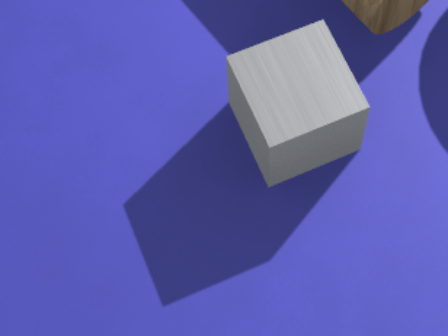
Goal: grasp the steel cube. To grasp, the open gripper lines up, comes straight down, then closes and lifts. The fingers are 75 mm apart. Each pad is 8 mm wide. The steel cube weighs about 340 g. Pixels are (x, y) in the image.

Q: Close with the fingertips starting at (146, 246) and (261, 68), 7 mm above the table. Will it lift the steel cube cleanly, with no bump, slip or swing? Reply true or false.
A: false
